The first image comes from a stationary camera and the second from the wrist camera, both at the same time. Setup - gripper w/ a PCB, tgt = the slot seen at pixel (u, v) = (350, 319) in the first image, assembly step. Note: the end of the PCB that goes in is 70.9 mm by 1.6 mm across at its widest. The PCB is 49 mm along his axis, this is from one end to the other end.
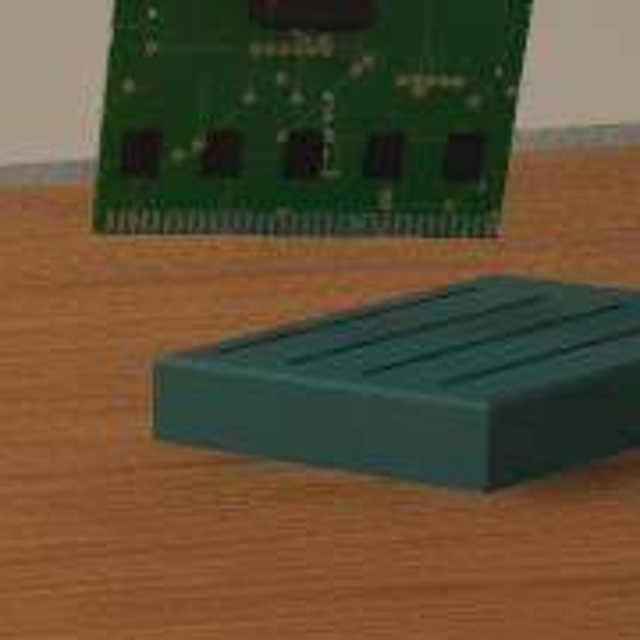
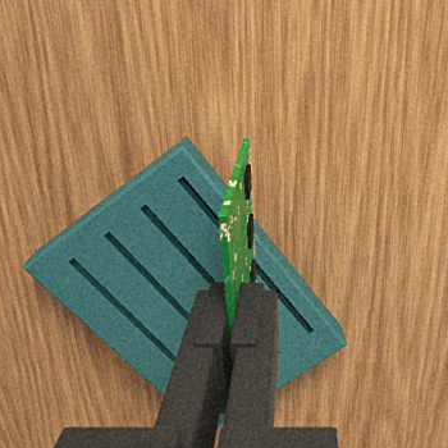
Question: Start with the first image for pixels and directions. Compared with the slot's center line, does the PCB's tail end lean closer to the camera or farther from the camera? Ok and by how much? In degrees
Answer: 4° closer

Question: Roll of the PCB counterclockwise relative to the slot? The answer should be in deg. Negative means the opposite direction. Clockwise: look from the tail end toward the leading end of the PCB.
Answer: -35

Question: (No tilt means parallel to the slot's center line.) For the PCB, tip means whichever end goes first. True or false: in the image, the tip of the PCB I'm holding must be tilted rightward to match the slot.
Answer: True

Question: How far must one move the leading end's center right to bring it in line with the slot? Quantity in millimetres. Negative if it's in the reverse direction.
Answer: +10

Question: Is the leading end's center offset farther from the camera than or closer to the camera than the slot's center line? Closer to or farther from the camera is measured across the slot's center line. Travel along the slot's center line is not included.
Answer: closer

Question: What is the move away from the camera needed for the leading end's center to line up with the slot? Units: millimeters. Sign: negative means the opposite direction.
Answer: +2
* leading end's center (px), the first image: [294, 235]
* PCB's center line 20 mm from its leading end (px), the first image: [309, 117]
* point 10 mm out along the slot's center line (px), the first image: [351, 261]
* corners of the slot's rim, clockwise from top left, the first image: [211, 352], [470, 287], [481, 288], [222, 353]
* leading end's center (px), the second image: [252, 253]
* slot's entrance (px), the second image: [251, 261]
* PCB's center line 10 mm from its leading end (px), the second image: [249, 270]
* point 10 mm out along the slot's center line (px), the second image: [251, 275]
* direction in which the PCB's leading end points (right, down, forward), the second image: [0.00, -0.49, 0.87]
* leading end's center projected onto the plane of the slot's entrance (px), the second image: [252, 234]
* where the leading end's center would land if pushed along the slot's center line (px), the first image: [293, 323]

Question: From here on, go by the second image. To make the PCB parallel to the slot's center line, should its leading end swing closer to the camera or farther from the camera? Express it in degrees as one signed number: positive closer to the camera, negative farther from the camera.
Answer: -5

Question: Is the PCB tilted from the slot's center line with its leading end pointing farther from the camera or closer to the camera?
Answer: closer
